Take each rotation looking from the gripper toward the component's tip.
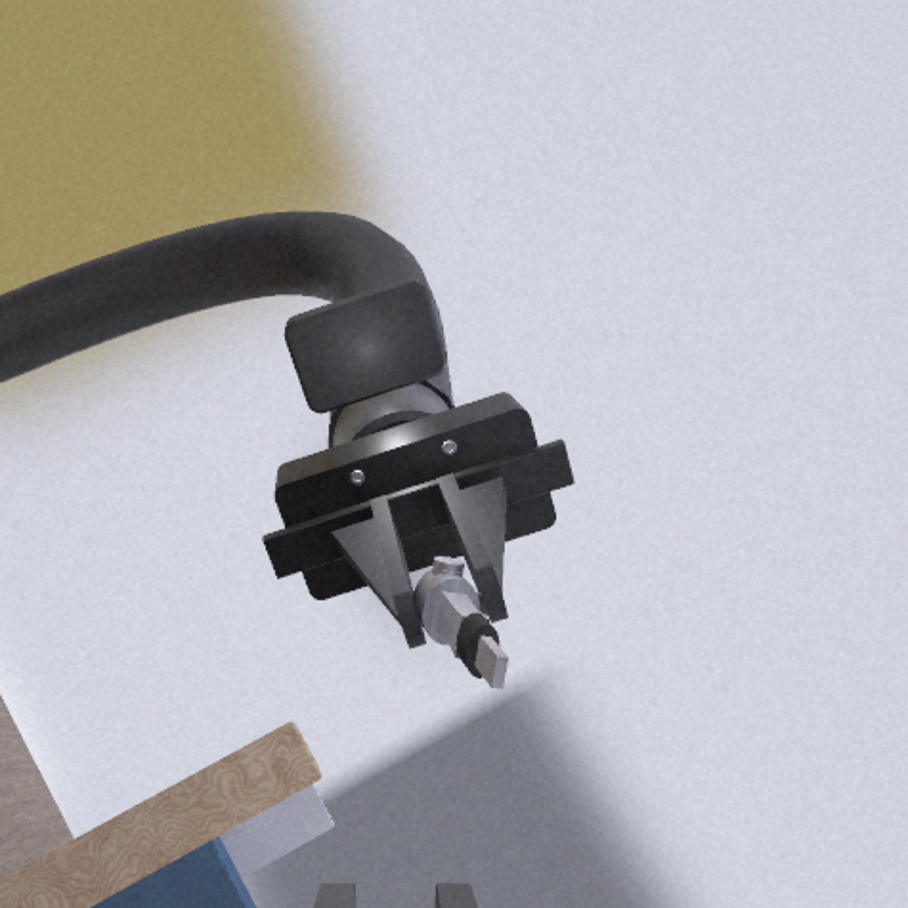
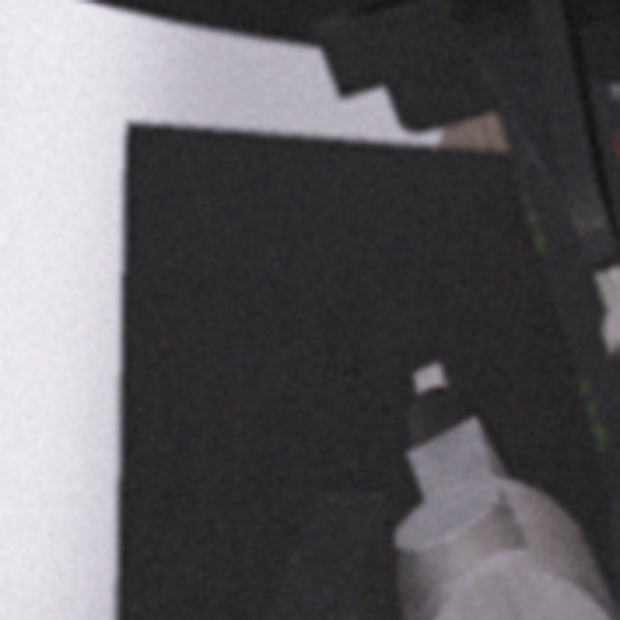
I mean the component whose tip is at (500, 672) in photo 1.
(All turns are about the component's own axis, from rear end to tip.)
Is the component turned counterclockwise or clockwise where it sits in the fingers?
counterclockwise
